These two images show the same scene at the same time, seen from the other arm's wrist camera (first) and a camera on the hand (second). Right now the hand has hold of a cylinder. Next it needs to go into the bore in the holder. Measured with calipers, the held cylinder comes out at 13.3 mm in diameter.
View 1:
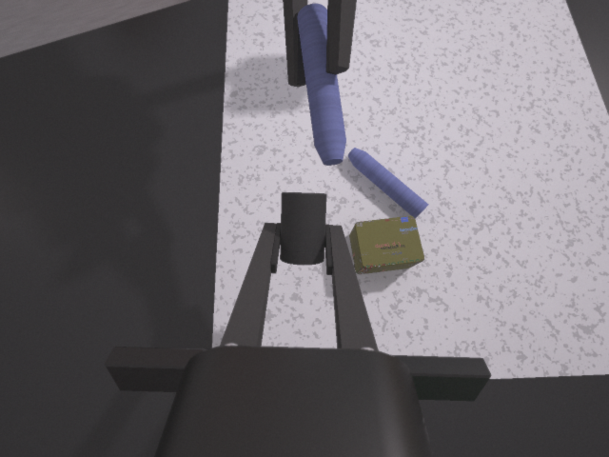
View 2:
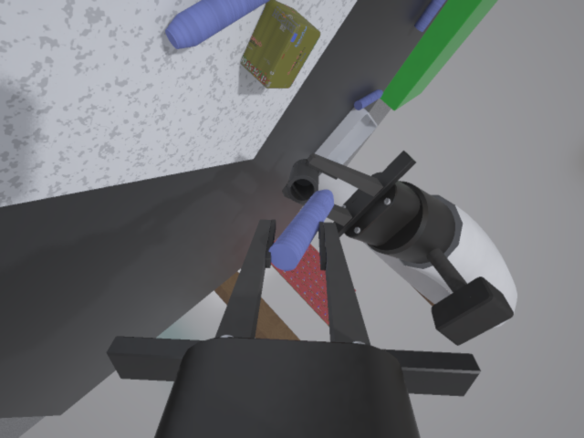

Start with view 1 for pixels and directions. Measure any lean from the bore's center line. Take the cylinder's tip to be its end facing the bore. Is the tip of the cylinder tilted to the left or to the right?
The tip is tilted to the right.
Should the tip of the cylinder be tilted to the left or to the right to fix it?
The tip should be tilted to the left.
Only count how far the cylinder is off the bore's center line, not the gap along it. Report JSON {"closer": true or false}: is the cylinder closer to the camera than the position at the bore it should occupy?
{"closer": true}
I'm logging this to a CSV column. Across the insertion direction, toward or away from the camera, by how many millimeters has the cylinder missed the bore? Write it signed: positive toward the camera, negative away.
10
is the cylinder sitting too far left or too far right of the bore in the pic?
too far right
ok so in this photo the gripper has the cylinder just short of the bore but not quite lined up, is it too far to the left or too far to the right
too far to the right
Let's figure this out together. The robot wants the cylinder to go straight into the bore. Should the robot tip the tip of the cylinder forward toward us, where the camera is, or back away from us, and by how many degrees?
Back away from us, 13 degrees.
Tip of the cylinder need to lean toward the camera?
No
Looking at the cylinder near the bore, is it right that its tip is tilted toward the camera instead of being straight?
Yes
